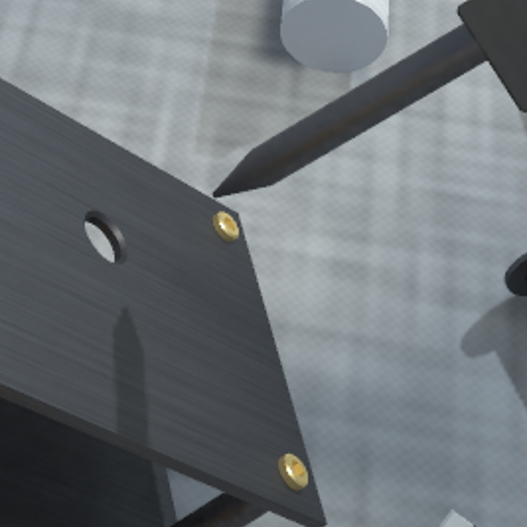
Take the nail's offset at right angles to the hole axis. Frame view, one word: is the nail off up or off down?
down
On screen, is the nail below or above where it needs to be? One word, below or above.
below
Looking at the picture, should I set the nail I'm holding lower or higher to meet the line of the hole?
higher
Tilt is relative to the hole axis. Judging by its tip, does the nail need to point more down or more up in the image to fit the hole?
down
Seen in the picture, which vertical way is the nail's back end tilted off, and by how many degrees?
Down, 5°
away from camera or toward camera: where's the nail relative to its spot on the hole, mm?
away from camera, 1.7 mm
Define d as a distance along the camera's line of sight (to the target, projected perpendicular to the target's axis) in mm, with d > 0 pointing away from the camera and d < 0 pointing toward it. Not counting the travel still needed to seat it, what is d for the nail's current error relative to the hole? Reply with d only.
1.7
